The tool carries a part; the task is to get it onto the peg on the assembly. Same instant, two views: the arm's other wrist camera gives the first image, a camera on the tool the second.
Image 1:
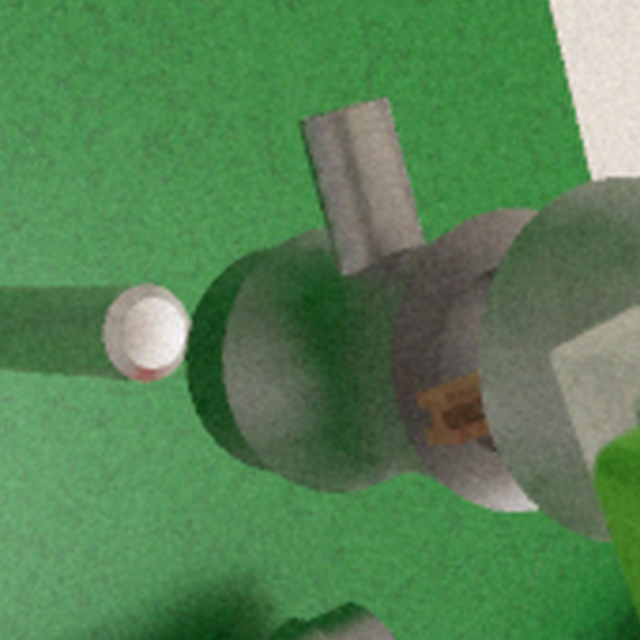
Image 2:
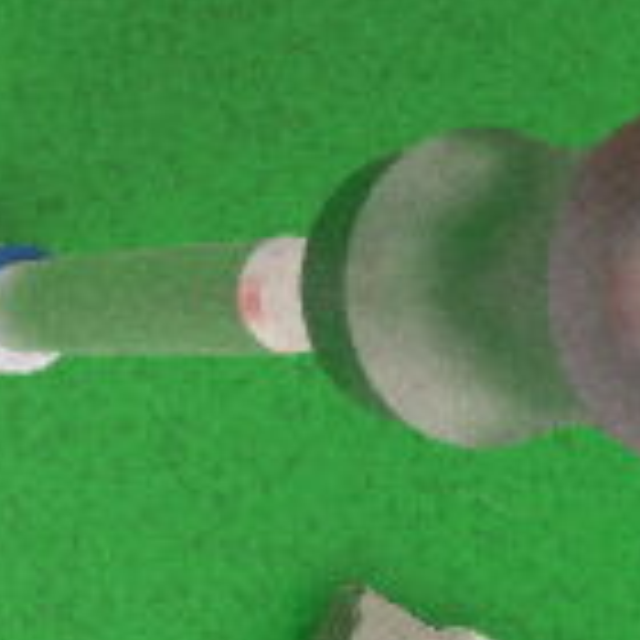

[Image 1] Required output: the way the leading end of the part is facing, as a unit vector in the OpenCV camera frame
[-0.43, 0.01, 0.90]
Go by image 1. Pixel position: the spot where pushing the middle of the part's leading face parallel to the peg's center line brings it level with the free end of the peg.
(161,353)
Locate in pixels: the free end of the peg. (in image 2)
(298,294)
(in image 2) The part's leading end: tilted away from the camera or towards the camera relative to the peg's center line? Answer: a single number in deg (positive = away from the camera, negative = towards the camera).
-1
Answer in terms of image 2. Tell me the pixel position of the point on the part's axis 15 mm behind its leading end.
(532,287)
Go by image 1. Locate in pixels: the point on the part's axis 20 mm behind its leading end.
(411,359)
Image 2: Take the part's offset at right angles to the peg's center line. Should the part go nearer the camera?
No
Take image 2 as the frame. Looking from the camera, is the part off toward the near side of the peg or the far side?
Near side
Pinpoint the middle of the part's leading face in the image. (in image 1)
(283,359)
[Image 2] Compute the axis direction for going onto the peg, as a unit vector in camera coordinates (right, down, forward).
[-0.41, 0.03, 0.91]
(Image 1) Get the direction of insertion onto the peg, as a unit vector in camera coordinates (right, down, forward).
[-0.41, -0.02, 0.91]
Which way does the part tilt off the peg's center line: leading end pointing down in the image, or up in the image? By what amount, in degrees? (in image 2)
1 deg up
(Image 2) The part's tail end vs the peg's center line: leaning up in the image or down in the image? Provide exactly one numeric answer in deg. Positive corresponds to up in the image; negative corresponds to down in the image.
-1
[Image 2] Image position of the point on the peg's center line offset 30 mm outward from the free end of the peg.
(488,284)
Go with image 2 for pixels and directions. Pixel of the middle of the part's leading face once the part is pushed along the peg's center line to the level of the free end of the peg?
(274,295)
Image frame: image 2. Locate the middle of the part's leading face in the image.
(419,287)
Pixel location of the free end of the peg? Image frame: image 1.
(153,333)
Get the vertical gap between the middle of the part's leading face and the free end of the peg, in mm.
24
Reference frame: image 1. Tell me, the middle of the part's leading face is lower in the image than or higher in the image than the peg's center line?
lower
